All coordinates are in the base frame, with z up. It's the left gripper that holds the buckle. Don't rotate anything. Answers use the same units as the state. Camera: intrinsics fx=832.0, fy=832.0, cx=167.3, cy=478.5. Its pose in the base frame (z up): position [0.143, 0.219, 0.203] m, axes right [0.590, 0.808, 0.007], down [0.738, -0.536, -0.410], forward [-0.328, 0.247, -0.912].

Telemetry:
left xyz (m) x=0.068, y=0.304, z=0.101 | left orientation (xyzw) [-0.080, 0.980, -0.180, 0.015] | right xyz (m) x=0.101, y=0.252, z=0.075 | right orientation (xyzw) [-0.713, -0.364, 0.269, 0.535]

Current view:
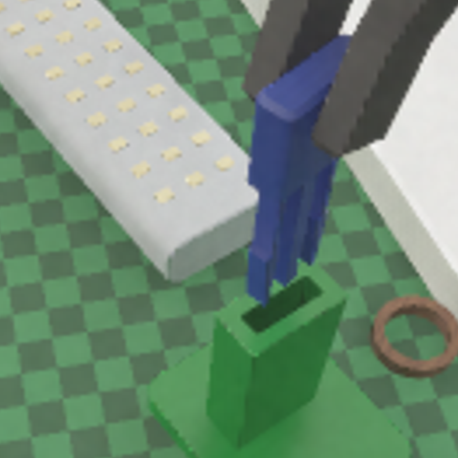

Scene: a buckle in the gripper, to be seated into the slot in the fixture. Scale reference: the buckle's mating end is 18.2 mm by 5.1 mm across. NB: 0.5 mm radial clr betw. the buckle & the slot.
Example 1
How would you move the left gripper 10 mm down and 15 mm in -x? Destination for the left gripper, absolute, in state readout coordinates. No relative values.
x=0.053, y=0.304, z=0.091

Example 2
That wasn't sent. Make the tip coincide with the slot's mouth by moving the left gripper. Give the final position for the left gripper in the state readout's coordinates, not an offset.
x=0.069, y=0.306, z=0.091
